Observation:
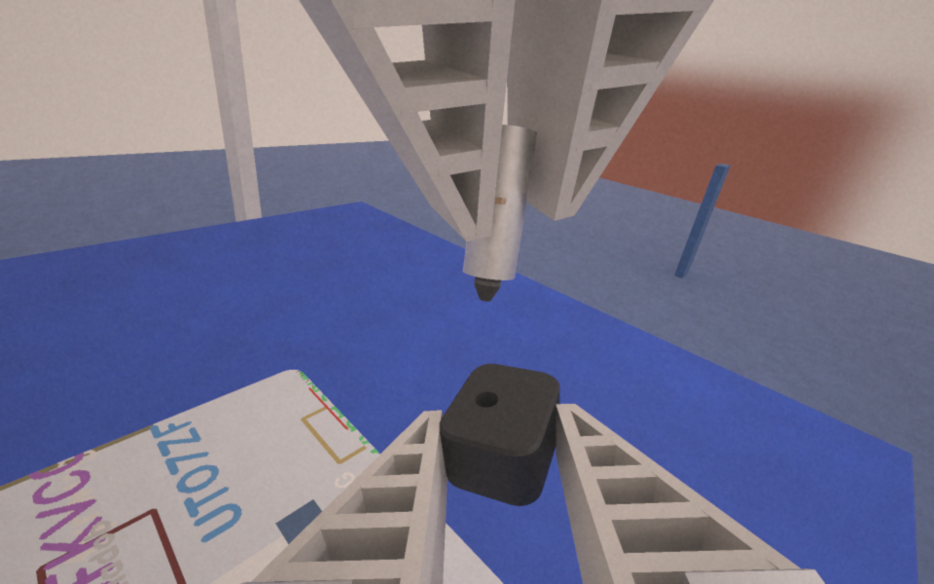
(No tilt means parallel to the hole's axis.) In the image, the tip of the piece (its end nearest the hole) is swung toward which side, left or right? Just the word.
left
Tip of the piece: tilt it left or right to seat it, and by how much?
Right by 12°
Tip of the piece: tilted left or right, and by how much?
Left by 12°
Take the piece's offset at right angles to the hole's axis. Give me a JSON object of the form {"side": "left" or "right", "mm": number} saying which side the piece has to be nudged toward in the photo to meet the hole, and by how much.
{"side": "left", "mm": 1.4}
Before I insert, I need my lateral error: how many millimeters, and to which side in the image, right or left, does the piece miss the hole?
1.4 mm, right
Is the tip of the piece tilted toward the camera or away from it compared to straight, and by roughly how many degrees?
Toward the camera, 13°
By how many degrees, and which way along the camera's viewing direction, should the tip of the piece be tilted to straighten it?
13° away from the camera
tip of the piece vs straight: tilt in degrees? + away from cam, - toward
-13°
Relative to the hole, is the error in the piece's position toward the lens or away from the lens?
Toward the lens
